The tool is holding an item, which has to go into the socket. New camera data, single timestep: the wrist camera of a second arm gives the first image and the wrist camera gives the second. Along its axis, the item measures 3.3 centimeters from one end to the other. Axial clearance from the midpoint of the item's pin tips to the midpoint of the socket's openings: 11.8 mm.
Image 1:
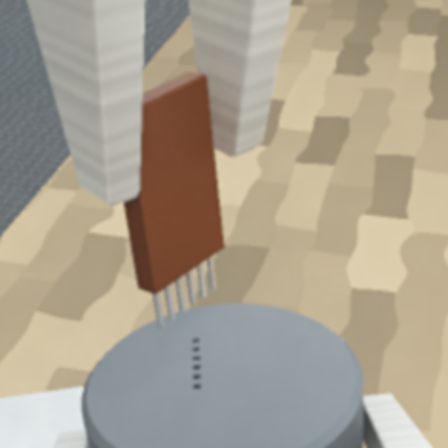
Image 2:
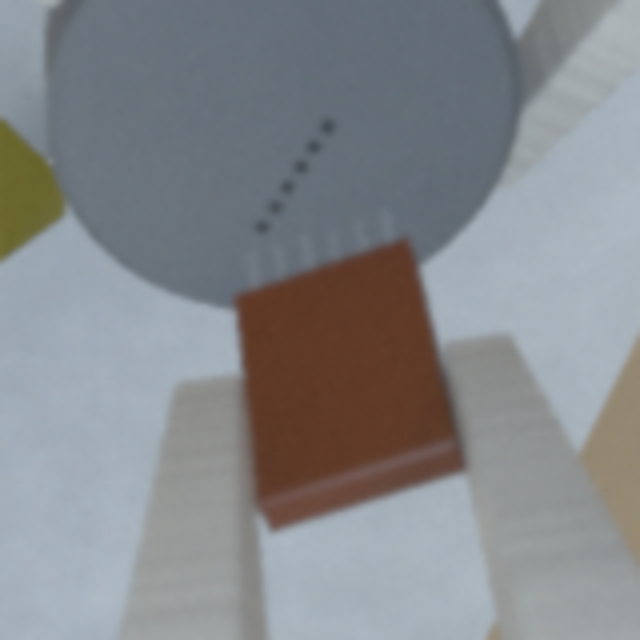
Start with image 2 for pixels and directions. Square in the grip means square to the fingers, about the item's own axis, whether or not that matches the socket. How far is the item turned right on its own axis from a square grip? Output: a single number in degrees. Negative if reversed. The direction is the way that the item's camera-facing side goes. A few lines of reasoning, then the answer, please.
Across its leading end, its midline runs from [249, 258] to [388, 210]
Square in the fingers, that would run from [245, 246] to [391, 222]
So it's rolled about 12° left
Answer: -12
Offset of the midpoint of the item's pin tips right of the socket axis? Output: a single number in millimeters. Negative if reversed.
1.0
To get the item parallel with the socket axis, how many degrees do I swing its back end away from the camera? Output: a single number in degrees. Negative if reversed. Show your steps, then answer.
If it were straight, the item would be seen about 35° from end-on
It's seen about 36° from end-on
Its back end leans 36 - 35 = 1° away from the camera, so its leading end points towards the camera
Answer: -1
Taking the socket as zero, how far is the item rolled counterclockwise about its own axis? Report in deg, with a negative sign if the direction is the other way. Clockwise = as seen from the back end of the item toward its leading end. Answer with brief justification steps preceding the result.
Across its leading end, its midline runs from [249, 258] to [388, 210]
Matched to the socket, that would run from [281, 287] to [357, 179]
So it's rolled about 40° clockwise
Answer: -40
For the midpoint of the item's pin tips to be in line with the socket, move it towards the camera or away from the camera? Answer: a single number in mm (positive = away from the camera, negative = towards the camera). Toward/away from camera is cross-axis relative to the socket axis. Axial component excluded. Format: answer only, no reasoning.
1.3
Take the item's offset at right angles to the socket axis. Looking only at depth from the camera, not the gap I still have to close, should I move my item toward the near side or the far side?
Toward the far side.
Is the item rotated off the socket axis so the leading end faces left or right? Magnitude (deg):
2° right
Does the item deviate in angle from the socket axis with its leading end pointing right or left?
right
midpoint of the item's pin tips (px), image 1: [187, 307]
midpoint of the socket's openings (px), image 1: [196, 362]
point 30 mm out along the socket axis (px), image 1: [172, 195]
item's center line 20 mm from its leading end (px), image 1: [171, 185]
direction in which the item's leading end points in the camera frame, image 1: [0.12, 0.81, 0.58]
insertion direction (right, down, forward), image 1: [0.12, 0.78, 0.61]
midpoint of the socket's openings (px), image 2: [295, 178]
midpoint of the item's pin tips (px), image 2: [318, 234]
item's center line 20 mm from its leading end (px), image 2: [343, 376]
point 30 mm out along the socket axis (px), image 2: [335, 370]
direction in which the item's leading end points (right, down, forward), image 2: [-0.07, -0.61, 0.79]
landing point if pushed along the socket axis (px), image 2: [303, 165]
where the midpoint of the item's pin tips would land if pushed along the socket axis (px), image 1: [196, 368]
